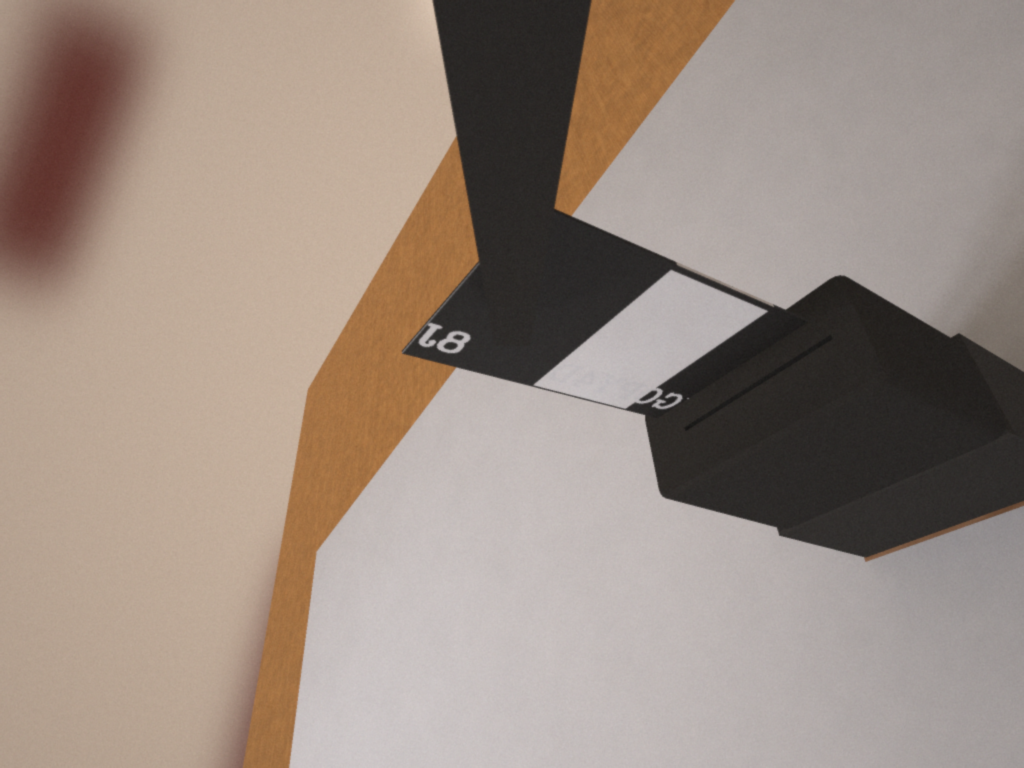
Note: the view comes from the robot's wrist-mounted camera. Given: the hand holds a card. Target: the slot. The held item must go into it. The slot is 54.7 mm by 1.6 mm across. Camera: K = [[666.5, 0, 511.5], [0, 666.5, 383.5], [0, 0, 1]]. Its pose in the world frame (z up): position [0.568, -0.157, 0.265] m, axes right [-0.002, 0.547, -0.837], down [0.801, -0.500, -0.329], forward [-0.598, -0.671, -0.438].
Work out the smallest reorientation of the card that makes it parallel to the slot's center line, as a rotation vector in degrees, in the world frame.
[0, -5, 0]

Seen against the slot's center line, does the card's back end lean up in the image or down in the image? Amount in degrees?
3° down

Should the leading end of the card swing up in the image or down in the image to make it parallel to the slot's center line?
Down

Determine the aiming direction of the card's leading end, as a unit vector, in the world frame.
[-0.15, -0.01, -0.99]

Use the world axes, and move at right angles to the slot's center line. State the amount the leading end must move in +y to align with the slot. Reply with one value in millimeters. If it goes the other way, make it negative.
-3.4

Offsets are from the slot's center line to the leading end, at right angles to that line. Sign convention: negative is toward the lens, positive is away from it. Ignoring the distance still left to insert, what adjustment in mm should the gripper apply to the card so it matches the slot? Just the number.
4.3

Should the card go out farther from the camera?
Yes

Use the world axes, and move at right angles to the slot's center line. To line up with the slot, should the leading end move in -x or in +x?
-x

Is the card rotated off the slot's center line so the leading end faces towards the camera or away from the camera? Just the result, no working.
Away
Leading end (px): x=725, y=373
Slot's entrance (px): x=751, y=387
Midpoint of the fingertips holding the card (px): x=512, y=317
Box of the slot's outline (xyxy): [686, 336, 830, 430]
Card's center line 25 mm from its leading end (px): x=662, y=352
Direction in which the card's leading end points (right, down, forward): [0.82, 0.21, 0.53]
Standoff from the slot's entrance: 16.1 mm
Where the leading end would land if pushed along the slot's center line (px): x=763, y=389
